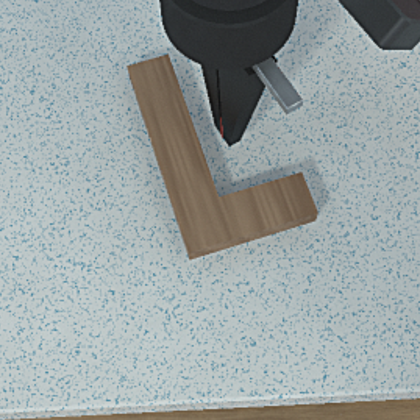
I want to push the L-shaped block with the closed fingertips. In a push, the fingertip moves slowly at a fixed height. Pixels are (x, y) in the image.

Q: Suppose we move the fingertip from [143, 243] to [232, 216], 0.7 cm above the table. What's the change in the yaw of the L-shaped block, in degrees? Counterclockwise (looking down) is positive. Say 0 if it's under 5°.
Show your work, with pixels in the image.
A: In the image, it goes mostly right.
The center of mass is at [203, 168].
The push's line passes below the center of mass.
Pushing right, below the center of mass, turns it counterclockwise.
Answer: 24
